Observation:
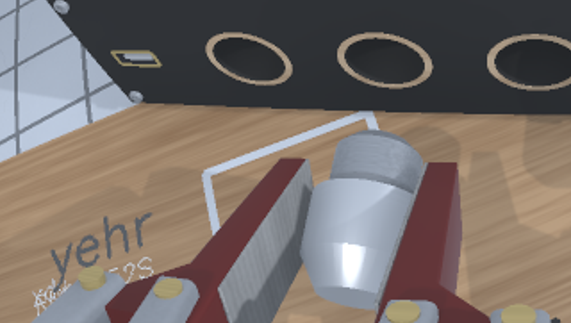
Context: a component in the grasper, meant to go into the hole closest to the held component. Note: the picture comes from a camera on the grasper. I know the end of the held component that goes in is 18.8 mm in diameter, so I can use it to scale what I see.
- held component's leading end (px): (381, 145)
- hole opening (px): (384, 62)
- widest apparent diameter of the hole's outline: 81 px
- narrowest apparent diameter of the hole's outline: 44 px
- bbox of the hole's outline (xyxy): [344, 37, 424, 84]
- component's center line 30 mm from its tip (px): (358, 278)
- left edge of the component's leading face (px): (351, 139)
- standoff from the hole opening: 22.6 mm
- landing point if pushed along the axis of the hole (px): (395, 58)
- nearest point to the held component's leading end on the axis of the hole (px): (369, 148)
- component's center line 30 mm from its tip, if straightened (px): (362, 280)
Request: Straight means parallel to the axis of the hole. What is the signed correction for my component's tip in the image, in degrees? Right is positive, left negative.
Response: -2°
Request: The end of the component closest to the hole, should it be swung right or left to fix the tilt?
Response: It should be swung left.
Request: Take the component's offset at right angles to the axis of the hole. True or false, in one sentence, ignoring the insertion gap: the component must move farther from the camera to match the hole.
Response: True, it must move farther from the camera.
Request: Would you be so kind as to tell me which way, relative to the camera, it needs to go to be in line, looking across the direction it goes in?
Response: Away from the camera
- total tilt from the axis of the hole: 2°
